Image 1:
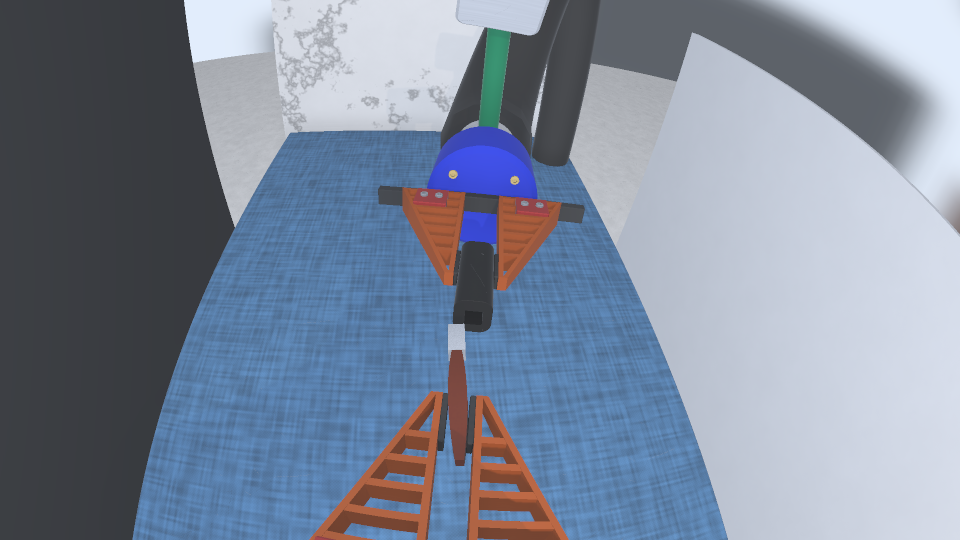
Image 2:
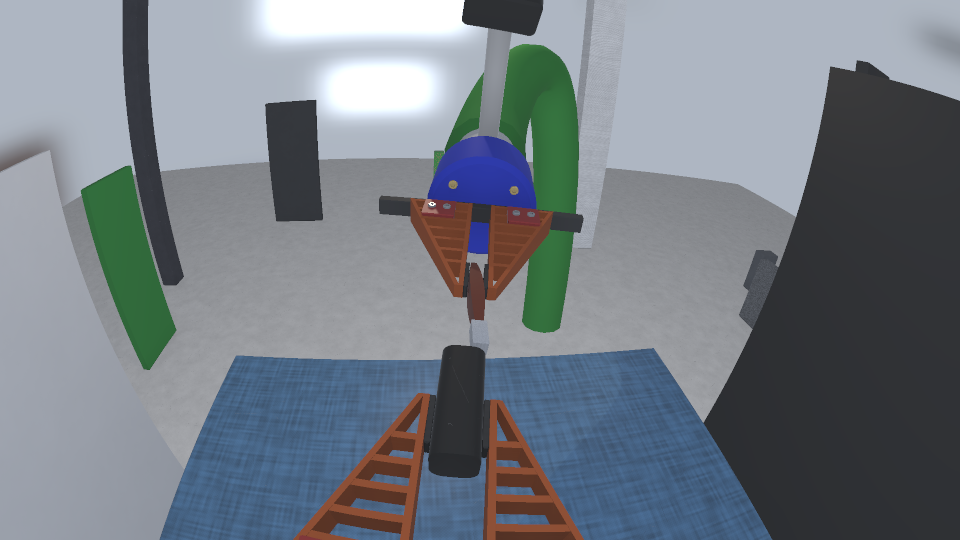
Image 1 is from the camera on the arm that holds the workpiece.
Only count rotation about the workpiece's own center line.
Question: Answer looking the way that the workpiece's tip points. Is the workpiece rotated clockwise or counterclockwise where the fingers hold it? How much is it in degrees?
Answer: 5 degrees counterclockwise
